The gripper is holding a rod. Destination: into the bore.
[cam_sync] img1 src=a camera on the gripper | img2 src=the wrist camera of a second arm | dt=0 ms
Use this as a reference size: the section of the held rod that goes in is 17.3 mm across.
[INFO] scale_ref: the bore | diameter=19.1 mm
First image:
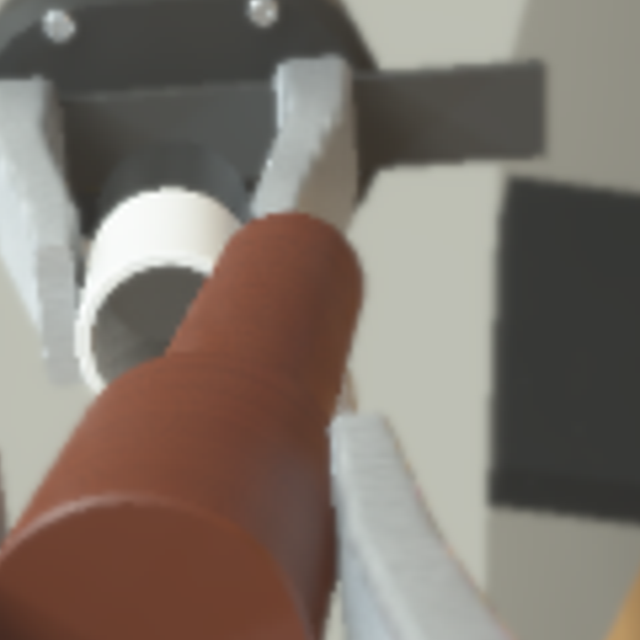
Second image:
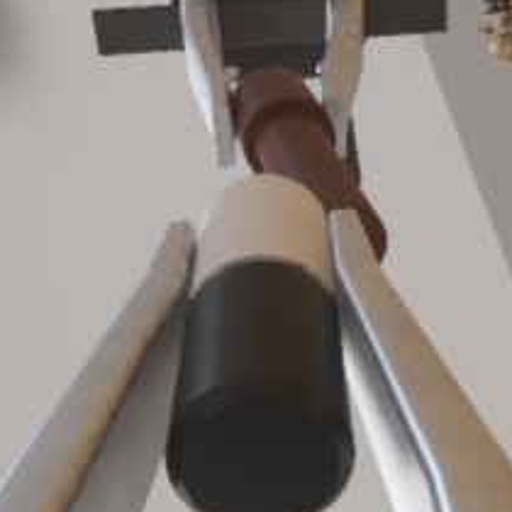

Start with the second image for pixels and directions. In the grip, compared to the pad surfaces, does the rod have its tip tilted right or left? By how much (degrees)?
8° right
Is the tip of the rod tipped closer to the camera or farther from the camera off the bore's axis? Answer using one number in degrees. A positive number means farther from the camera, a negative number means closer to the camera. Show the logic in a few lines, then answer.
Tip at [344, 245]
50 mm back along its center line: [301, 163]
If it were straight, that would be at [330, 155]
The difference has a component of 5.1 px farther from the camera
At about 3.92 px/mm, that's 5.1 / 3.92 = 1.3 mm
Its back end leans asin(1.3 / 50) = 1° that way, so its tip points closer to the camera
Answer: -1
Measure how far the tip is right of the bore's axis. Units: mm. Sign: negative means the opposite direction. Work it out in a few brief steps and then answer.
Tip at [344, 245], bore at [265, 232]
Gap along the axis ≈ 10.5 mm
Pushed straight in, it lands at [348, 270]
Its miss has a component of 80.3 px right
Scale that way ≈ 5.57 px/mm
Offset = 80.3 / 5.57 = 14.4 mm
Answer: 14.4
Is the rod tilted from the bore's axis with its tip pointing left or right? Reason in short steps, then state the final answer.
Tip at [344, 245]
50 mm back along its center line: [301, 163]
If it were straight, that would be at [330, 155]
The difference has a component of 30.0 px left
At about 4.18 px/mm, that's 30.0 / 4.18 = 7.2 mm
Its back end leans asin(7.2 / 50) = 8° that way, so its tip points right
Answer: Right
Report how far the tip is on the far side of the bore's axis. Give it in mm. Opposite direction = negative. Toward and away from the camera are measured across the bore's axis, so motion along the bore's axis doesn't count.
8.7
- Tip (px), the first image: [289, 286]
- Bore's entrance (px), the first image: [170, 342]
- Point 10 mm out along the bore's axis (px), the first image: [169, 368]
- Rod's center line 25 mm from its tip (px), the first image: [264, 348]
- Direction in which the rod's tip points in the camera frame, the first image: [0.08, -0.33, 0.94]
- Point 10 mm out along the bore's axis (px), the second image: [265, 210]
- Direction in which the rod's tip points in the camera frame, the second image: [0.22, 0.36, -0.91]
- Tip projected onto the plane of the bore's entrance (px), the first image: [285, 262]
